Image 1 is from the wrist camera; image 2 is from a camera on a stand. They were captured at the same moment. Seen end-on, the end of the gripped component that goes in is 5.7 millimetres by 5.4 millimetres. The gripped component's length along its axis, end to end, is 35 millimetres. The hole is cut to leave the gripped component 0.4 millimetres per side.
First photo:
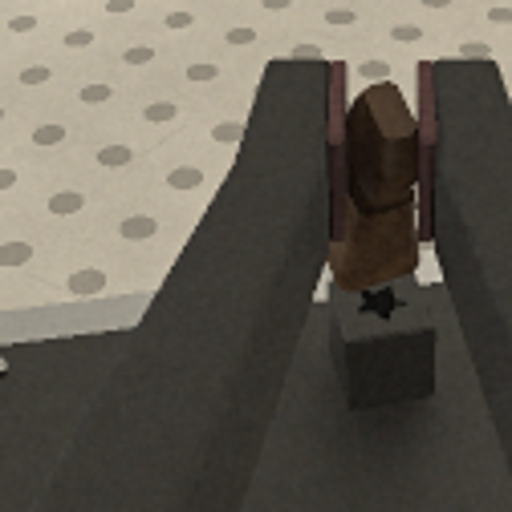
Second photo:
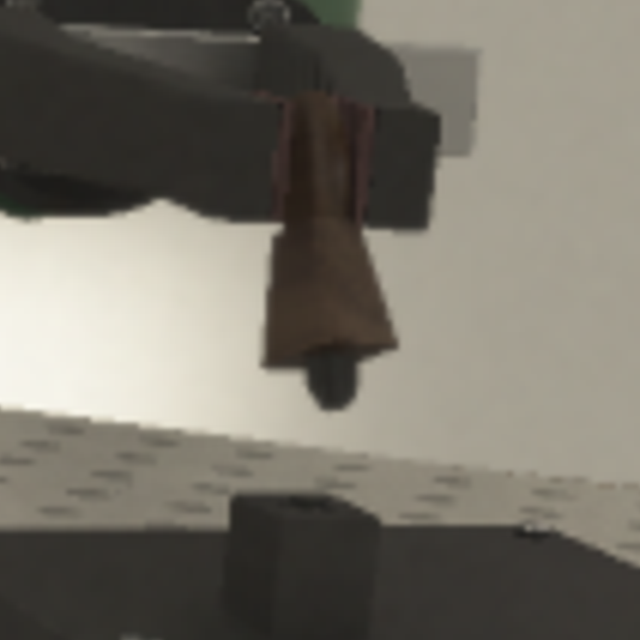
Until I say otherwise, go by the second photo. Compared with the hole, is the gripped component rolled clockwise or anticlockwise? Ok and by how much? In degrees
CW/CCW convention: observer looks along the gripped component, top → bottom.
Unclear from this view: probably between 2 deg clockwise and 28 deg anticlockwise. I'd look again from closer, or from another side.
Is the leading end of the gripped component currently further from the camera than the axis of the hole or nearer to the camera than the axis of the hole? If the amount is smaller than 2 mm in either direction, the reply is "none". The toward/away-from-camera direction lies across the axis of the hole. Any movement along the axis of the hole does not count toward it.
Further
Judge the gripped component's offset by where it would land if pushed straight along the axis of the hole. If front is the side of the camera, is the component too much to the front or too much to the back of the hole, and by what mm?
Too much to the back, 2.9 mm.
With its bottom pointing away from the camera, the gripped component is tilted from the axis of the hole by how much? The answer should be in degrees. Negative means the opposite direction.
-21
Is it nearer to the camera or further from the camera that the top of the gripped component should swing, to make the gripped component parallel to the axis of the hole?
Nearer
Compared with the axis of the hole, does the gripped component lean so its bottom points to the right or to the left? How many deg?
12 deg right
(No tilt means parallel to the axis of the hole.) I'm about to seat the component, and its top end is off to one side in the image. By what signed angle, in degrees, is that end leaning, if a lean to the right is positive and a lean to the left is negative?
-12°
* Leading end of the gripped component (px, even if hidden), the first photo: (358,256)
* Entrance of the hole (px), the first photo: (380,302)
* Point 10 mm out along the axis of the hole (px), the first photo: (380,245)
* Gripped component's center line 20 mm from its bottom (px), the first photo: (375,180)
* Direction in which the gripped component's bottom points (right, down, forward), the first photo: [-0.11, 0.52, 0.85]
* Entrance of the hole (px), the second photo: (306,503)
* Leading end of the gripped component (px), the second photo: (335,409)
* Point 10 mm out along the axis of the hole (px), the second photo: (316,413)
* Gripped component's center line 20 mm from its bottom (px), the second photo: (315,231)
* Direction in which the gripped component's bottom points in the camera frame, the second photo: [0.07, 0.98, -0.18]
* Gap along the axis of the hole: 10.1 mm
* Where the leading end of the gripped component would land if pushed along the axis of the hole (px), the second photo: (325,500)
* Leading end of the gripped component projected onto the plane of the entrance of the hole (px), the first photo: (359,314)
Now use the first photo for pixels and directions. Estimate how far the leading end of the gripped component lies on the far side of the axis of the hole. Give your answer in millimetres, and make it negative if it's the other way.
-2.2
